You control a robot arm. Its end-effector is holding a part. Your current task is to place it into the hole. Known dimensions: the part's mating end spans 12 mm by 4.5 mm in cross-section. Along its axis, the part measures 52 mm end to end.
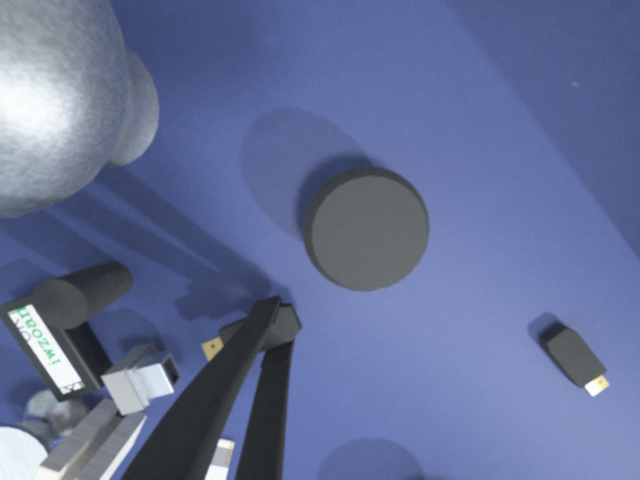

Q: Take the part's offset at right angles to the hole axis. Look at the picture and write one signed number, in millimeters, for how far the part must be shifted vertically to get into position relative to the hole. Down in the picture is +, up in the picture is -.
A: +4 mm

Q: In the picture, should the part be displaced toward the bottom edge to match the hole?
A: Yes

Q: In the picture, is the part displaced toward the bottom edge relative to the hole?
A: No

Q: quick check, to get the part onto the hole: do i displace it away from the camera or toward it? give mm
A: away from the camera, 2 mm

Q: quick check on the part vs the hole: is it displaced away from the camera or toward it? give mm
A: toward the camera, 2 mm

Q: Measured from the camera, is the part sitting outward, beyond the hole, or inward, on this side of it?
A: Inward

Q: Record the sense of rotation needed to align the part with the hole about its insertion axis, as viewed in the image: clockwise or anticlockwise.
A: anticlockwise

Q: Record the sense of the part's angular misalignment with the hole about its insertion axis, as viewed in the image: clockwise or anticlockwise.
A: clockwise

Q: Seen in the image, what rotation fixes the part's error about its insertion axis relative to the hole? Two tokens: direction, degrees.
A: anticlockwise 11

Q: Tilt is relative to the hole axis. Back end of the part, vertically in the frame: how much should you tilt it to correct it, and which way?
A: 6°, down

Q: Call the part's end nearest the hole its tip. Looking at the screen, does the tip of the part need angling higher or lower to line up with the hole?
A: Higher

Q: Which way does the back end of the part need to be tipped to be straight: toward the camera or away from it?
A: The back end needs to be tipped away from the camera.

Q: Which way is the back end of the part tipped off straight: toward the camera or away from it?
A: The back end is tipped toward the camera.

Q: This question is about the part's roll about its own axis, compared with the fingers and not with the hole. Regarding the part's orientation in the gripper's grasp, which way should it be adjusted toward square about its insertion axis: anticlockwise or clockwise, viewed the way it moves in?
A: Anticlockwise
